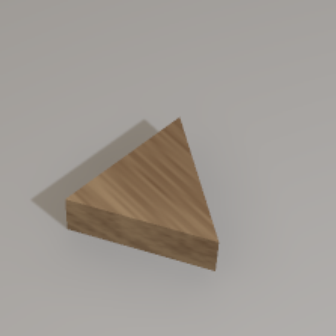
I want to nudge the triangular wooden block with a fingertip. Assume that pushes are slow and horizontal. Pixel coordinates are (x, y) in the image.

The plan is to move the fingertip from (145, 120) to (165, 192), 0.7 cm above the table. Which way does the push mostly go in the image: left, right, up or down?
down

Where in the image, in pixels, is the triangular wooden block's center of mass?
(154, 199)

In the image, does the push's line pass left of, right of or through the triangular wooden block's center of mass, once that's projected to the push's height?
Right of it

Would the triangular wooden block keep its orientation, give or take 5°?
No.
